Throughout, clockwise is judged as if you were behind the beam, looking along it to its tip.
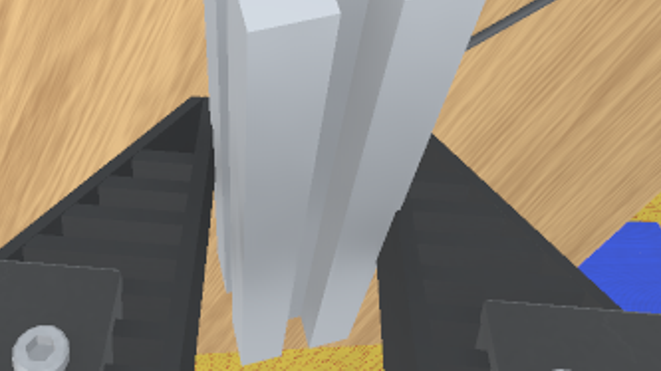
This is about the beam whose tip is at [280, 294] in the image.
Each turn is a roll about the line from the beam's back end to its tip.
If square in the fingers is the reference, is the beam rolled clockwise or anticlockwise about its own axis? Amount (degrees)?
Anticlockwise, 17.5°

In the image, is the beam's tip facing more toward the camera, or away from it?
Away

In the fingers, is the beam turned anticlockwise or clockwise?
Anticlockwise
